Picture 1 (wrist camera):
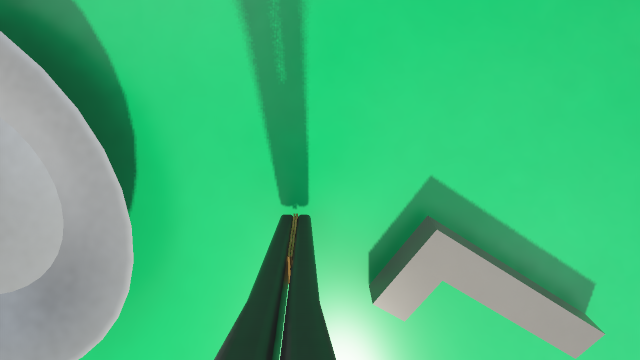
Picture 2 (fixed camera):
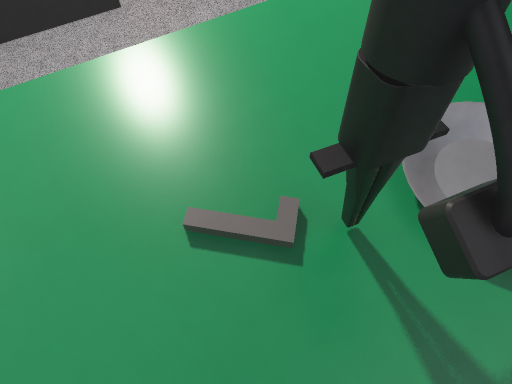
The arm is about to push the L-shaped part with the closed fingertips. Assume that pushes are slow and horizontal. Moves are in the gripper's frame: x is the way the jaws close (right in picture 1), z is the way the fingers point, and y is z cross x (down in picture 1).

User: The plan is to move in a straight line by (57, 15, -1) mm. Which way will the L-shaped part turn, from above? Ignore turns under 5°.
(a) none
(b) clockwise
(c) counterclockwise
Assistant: a

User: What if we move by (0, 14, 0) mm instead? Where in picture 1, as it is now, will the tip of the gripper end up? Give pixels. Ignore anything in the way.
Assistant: (296, 252)

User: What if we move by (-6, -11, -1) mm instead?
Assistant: (281, 203)

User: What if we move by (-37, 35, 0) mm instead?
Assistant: (220, 288)
